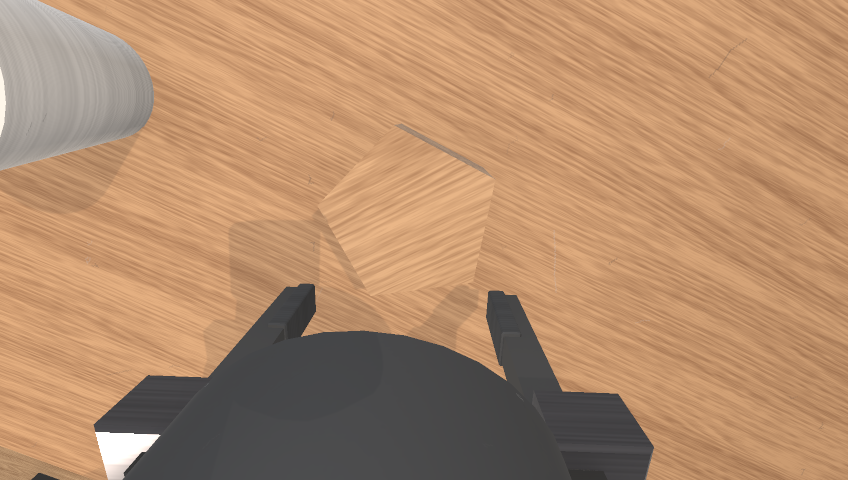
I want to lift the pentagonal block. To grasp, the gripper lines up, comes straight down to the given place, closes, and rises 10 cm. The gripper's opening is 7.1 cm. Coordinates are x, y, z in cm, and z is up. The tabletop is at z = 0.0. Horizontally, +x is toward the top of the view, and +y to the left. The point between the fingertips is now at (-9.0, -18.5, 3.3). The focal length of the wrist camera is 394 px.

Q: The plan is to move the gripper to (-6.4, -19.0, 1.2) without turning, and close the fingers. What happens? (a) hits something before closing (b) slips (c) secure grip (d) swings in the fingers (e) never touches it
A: c

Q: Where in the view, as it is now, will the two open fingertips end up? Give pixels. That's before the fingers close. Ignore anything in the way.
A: (335, 223) and (494, 228)

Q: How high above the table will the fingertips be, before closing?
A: 1.2 cm
